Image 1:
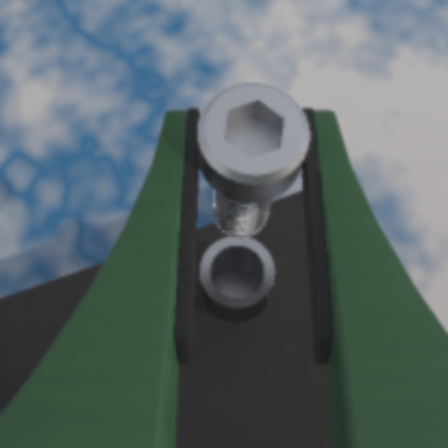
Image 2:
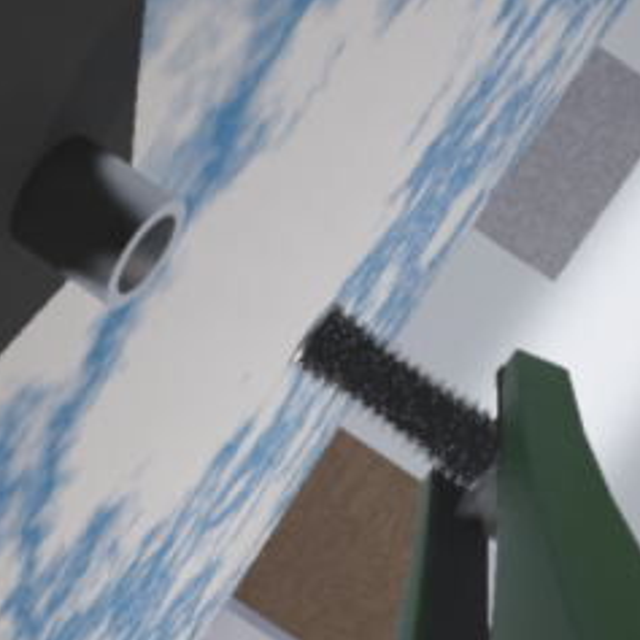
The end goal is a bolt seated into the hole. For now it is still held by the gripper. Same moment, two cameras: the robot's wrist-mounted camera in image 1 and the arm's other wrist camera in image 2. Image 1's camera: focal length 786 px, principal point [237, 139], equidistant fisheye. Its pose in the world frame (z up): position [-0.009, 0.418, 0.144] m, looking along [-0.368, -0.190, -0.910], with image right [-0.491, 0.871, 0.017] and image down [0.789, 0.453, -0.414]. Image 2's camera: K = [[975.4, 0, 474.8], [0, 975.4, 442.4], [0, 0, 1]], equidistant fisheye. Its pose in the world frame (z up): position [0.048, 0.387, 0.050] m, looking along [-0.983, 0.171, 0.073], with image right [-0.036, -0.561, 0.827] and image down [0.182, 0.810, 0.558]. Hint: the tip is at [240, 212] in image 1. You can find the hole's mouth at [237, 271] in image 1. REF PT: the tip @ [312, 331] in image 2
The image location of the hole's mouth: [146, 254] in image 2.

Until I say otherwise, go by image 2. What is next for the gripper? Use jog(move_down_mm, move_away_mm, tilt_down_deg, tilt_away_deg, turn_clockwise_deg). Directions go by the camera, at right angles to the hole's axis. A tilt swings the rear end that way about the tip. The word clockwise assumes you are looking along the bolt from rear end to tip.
jog(2.7, -3.3, -2, -1, 0)
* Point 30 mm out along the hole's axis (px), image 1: [241, 209]
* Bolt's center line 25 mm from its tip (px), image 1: [252, 139]
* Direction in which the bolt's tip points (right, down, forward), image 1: [-0.05, 0.41, 0.91]
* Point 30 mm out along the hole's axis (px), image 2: [414, 435]
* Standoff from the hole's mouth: 17 mm
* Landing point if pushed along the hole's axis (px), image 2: [171, 236]
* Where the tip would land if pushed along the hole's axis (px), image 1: [237, 246]

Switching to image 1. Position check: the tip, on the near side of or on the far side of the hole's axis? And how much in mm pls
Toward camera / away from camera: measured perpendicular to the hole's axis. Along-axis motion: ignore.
Far side, 4 mm

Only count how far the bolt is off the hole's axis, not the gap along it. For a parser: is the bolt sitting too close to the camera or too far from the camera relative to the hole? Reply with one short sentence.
It is too far from the camera.
